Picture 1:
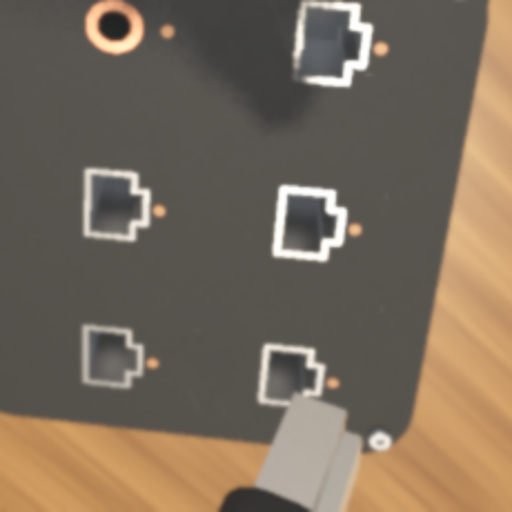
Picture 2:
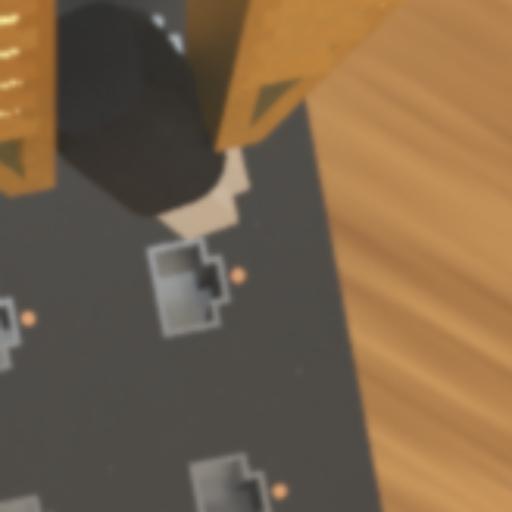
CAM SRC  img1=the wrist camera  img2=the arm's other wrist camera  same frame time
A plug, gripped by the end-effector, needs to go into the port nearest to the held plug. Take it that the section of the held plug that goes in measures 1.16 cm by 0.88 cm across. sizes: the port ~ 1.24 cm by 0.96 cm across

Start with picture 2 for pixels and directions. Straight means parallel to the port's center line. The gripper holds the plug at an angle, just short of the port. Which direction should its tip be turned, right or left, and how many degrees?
Left, 18 degrees
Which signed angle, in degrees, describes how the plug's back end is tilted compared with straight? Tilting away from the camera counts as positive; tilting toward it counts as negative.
-8°
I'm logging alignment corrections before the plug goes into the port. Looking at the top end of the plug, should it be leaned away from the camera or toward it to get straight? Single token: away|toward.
away
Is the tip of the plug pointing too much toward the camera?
No
